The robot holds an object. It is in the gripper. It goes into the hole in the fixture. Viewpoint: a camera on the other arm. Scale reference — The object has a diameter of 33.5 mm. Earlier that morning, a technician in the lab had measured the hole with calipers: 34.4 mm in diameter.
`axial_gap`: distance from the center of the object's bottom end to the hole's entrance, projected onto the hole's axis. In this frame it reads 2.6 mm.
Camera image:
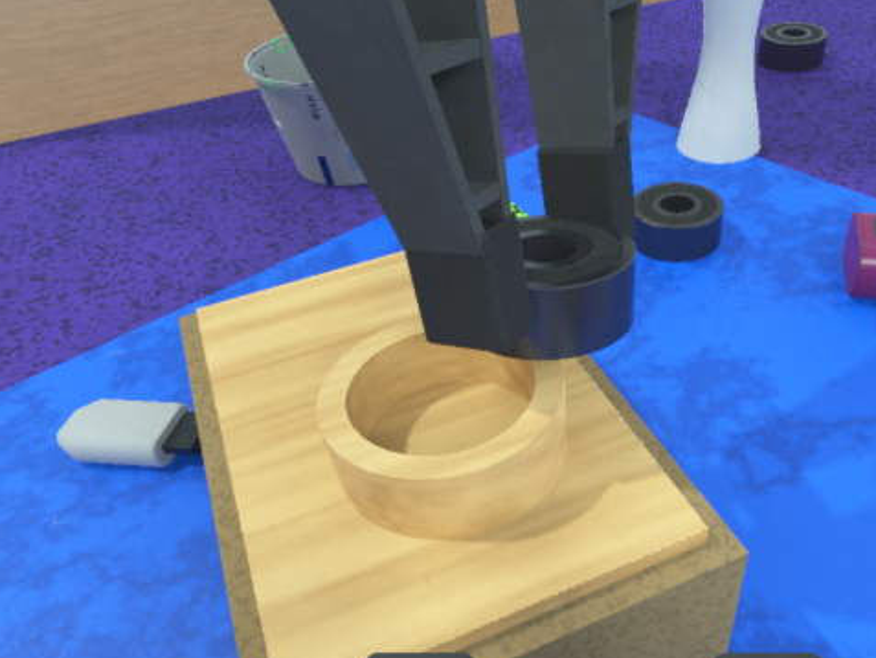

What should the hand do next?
Swing the object's tail end 3° to the left and 8° nearer to the camera, pivoting on its bottom. Move the object 21.3 mm to the left and 13.5 mm nearer to the camera. Then push it straight in.

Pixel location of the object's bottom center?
(546, 315)

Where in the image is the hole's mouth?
(441, 386)

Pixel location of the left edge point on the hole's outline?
(345, 399)

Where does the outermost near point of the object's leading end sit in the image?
(559, 359)

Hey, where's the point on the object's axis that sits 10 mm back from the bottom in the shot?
(544, 266)

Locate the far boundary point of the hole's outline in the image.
(437, 329)

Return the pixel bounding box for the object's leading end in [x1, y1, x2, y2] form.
[460, 278, 633, 360]

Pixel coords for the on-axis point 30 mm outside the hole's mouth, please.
(408, 239)

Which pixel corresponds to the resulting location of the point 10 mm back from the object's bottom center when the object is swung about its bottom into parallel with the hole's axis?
(543, 270)

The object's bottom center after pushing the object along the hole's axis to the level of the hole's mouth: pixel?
(547, 326)
